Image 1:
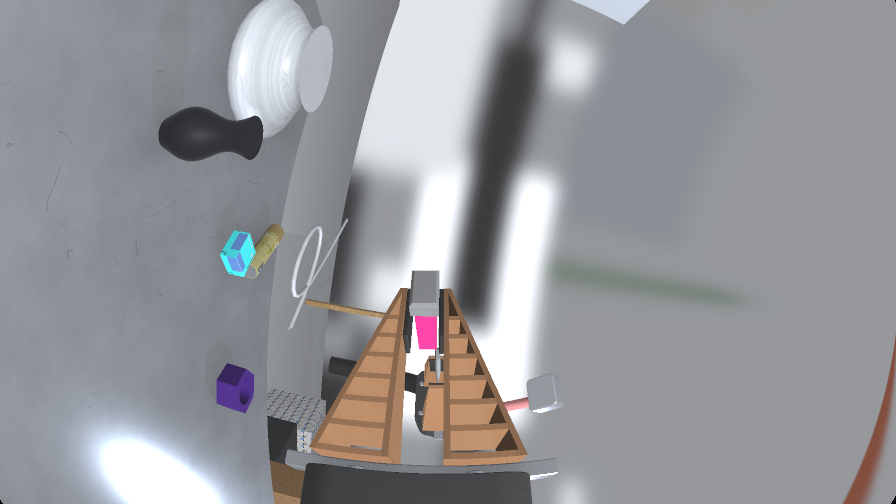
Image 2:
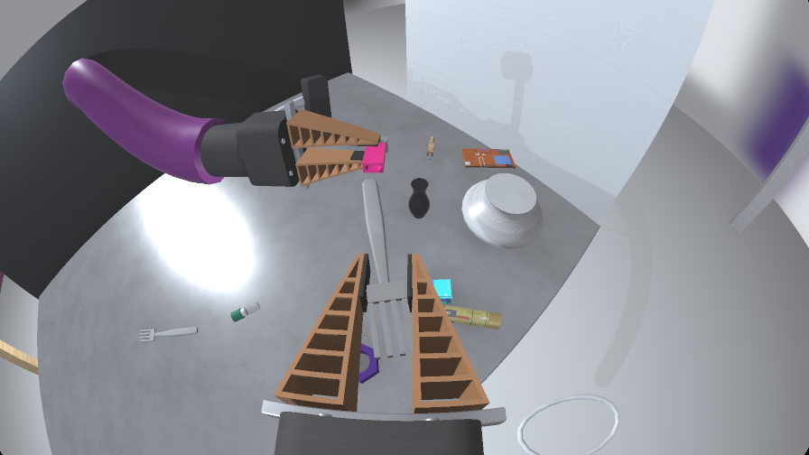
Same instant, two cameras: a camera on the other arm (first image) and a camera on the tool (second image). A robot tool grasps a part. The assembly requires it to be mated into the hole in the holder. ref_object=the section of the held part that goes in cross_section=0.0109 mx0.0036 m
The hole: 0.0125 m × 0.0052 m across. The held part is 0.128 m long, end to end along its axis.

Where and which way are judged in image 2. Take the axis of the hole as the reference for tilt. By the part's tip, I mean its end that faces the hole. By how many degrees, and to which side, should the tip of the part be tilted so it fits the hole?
10° to the right
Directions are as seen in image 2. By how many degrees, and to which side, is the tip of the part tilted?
10° to the left
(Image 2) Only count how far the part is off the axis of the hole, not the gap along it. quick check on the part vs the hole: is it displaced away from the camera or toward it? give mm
toward the camera, 5 mm
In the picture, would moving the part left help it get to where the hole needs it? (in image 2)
No
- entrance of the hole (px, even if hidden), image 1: (428, 335)
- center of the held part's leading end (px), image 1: (437, 354)
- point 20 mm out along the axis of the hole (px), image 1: (429, 350)
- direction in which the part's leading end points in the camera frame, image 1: [0.02, -0.54, -0.84]
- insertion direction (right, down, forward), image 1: [0.01, -0.68, -0.73]
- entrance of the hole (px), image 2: (372, 167)
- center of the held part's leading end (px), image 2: (369, 180)
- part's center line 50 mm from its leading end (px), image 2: (376, 228)
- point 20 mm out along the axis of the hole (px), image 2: (370, 181)
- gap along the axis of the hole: 25 mm
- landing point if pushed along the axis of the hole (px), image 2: (372, 162)
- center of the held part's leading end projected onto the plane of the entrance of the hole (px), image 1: (437, 335)
